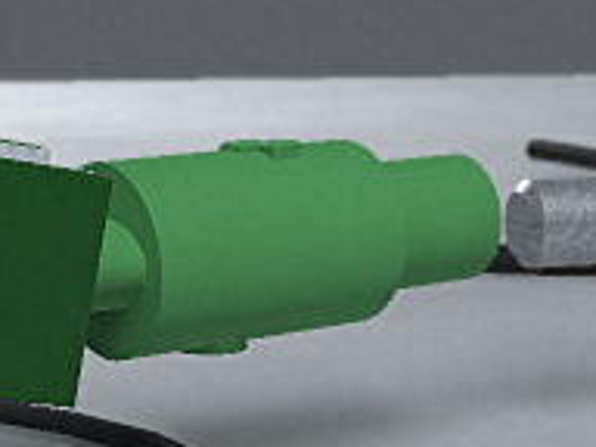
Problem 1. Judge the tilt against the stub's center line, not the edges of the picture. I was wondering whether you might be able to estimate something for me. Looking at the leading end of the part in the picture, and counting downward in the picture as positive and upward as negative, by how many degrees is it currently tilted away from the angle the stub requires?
-3°

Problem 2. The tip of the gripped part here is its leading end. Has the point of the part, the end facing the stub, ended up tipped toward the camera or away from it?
Away from it

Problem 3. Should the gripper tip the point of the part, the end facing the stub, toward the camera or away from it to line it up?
Toward the camera

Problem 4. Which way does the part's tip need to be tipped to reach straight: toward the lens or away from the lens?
Toward the lens, by 21°.

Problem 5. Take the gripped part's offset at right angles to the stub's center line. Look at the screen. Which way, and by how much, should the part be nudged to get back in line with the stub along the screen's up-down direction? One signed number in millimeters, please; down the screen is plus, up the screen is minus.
+1.4 mm

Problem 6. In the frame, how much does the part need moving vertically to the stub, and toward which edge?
1.4 mm, toward the bottom edge

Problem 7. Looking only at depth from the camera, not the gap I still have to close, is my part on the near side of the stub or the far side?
It's on the near side.
